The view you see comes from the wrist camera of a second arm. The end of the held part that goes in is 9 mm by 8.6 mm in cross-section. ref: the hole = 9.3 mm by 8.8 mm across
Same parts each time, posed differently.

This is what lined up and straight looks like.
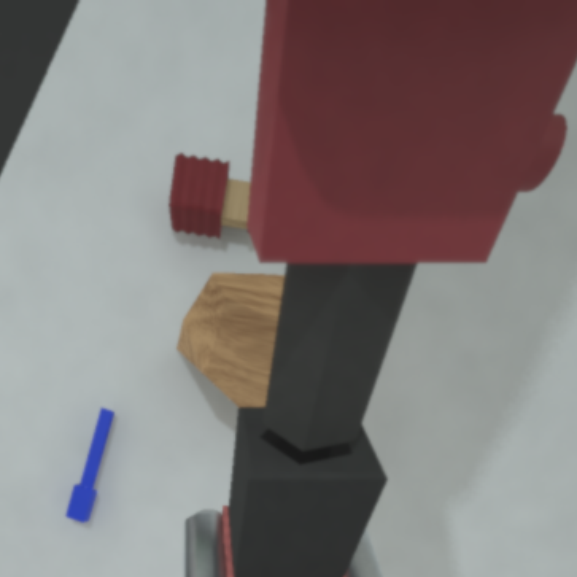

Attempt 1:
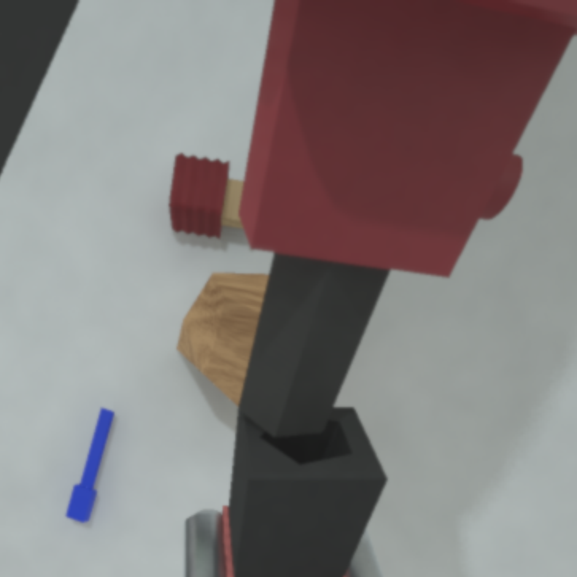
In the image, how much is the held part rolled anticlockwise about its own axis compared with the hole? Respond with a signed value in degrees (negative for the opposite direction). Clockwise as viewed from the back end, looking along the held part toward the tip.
1

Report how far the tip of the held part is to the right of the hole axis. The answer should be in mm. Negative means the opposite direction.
-3

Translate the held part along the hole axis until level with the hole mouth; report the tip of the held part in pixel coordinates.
(280, 420)

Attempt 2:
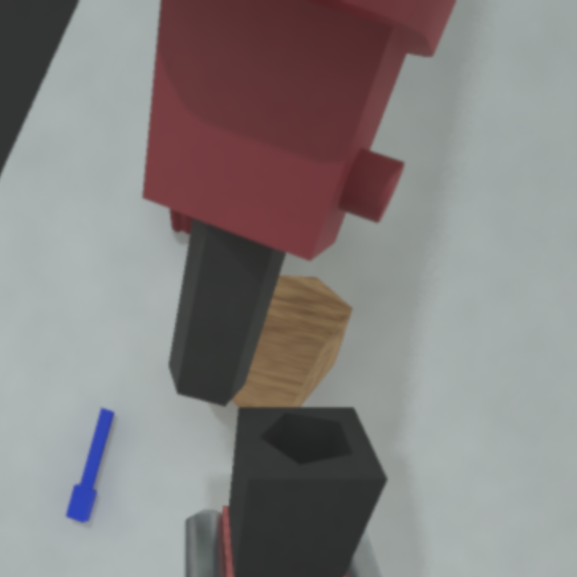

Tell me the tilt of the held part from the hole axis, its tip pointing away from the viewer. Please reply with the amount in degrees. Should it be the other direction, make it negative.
-2

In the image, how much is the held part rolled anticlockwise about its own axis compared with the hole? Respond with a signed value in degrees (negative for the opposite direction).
-25

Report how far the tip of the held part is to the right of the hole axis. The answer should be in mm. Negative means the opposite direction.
-12

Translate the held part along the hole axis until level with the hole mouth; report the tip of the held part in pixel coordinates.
(204, 393)

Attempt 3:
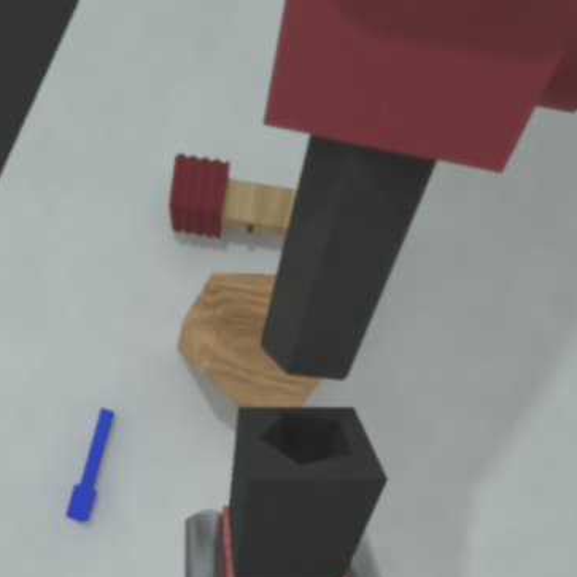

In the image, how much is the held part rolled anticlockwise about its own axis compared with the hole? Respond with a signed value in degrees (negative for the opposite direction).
-16

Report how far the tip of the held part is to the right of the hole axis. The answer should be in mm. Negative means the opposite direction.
-2

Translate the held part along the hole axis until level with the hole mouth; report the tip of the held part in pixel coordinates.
(294, 419)

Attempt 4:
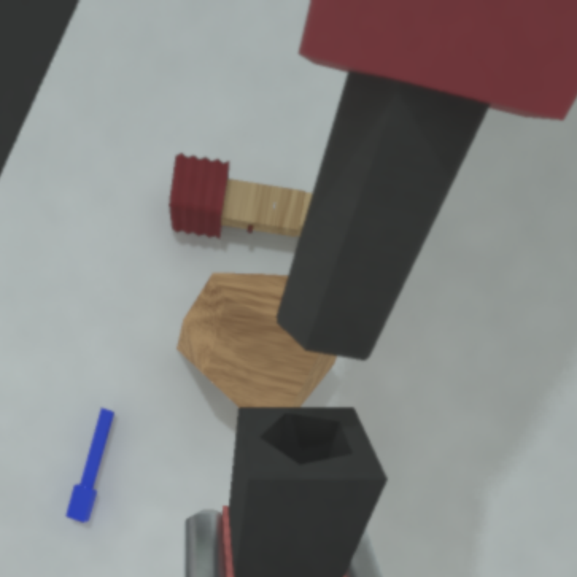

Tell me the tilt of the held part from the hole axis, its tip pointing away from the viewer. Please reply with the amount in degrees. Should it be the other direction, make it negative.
-3

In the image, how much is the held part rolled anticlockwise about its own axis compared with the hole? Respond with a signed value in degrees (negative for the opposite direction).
-17

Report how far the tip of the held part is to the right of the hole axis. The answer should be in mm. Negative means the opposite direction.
0

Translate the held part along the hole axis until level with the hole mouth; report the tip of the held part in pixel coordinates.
(304, 427)

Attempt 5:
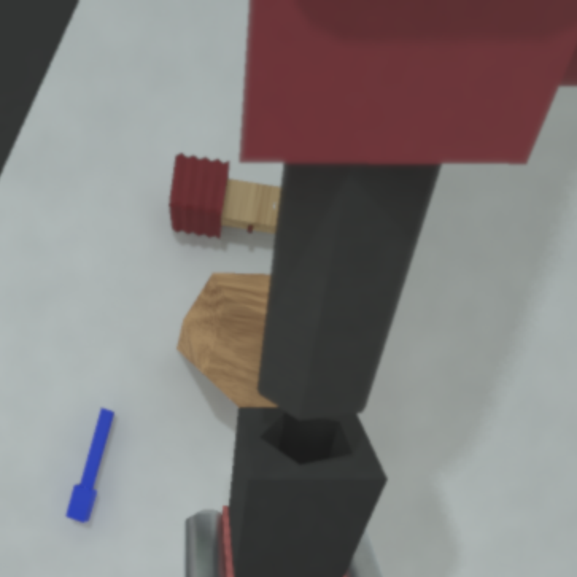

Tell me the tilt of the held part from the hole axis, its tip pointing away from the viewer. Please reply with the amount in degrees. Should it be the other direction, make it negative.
-3

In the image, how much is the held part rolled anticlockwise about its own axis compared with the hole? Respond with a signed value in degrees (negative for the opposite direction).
-6

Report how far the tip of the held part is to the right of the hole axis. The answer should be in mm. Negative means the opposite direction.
0

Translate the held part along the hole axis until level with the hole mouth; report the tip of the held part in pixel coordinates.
(297, 456)

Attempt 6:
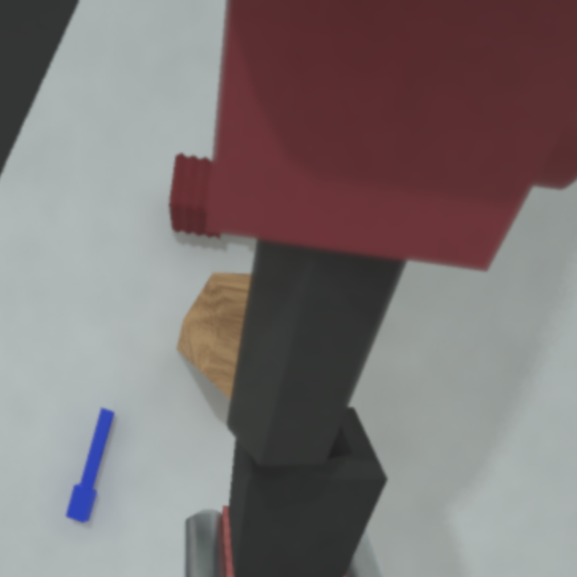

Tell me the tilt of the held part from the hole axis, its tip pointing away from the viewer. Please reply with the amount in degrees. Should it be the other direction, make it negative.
1

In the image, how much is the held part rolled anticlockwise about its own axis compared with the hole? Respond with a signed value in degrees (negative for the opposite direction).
-9

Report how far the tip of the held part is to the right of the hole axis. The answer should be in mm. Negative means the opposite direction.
-2

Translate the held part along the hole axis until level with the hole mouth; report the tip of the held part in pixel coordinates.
(273, 471)

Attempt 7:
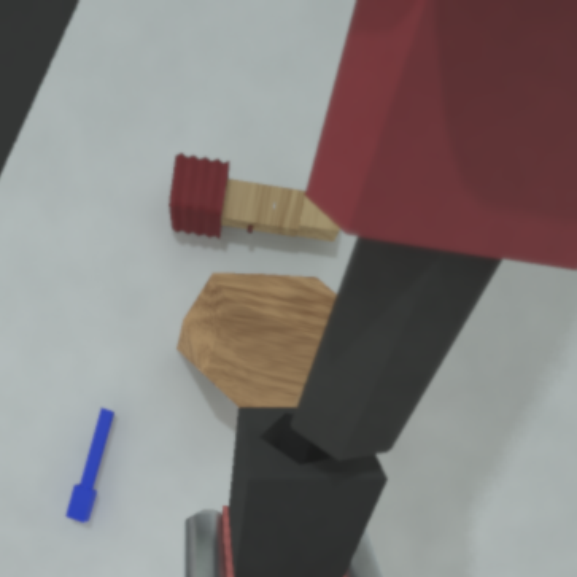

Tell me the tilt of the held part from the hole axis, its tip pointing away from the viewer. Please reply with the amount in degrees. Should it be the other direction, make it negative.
-3

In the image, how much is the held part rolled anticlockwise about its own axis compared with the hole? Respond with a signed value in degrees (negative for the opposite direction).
4

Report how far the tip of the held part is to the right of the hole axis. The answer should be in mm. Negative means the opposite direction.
3

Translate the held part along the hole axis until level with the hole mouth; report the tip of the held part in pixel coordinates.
(330, 459)
